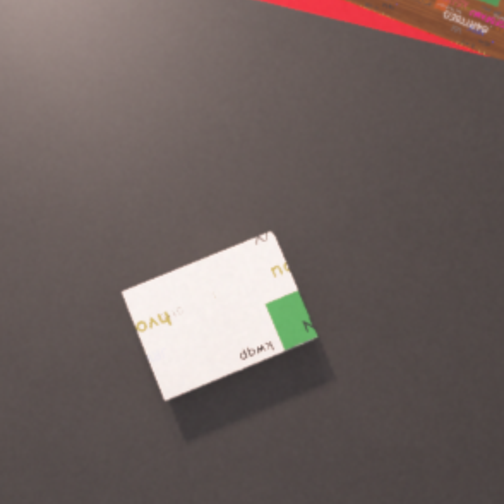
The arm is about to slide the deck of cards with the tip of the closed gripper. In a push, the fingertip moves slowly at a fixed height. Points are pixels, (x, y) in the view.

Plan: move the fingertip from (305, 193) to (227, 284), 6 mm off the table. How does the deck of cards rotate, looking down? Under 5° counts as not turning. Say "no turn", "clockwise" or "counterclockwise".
counterclockwise
